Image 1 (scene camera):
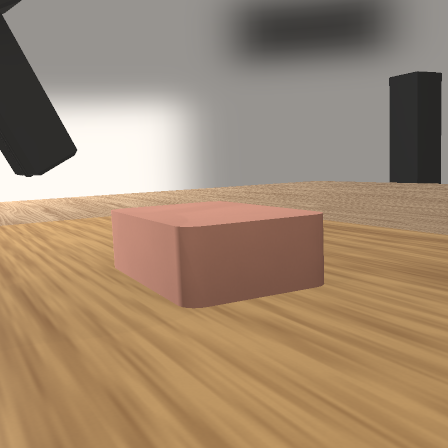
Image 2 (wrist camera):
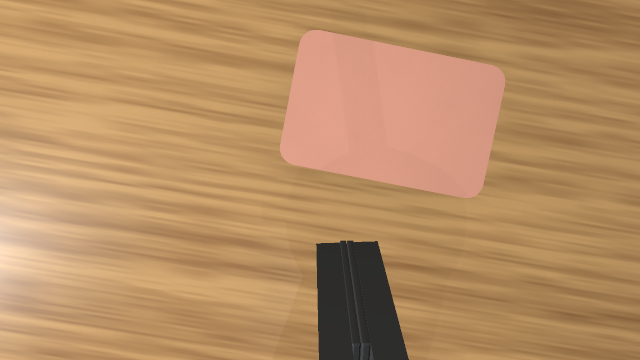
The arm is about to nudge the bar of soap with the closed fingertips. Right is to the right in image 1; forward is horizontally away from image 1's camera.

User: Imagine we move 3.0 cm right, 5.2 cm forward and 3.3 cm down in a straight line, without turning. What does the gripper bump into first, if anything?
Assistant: The bar of soap
